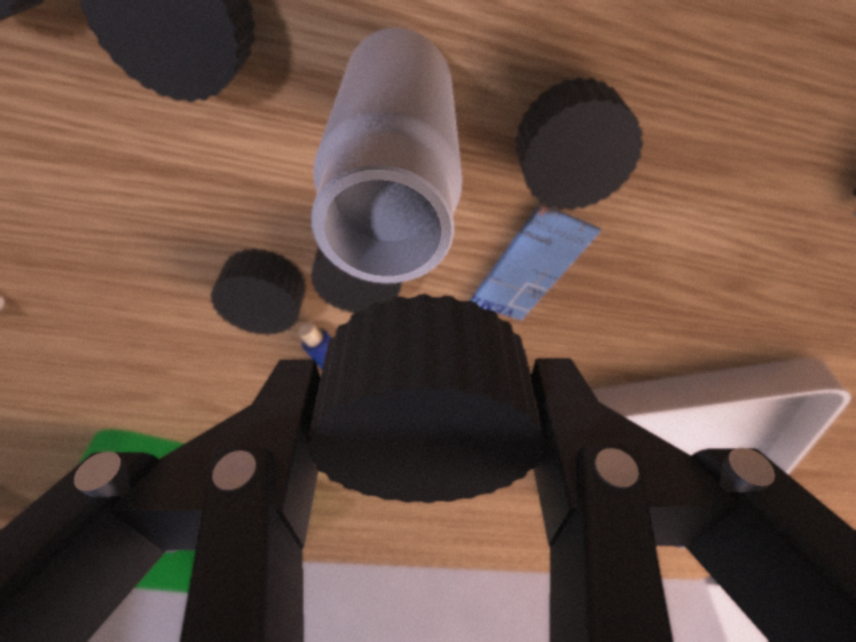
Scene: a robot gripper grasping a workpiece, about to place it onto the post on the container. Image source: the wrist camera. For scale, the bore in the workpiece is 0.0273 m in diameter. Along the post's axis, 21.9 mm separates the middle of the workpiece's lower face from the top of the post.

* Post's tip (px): (383, 232)
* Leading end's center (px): (425, 367)
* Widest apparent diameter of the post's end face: 138 px
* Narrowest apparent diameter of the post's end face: 111 px
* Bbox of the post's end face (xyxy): [314, 169, 451, 282]
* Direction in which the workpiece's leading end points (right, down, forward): [-0.01, -0.71, 0.70]
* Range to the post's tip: 7.9 cm
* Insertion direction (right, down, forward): [0.00, -0.74, 0.67]
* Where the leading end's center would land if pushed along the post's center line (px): (425, 278)

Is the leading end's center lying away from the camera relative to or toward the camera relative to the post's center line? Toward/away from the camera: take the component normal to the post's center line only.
Away

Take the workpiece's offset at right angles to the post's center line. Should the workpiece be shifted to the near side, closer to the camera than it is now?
Yes

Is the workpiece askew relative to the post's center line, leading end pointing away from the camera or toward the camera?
Away
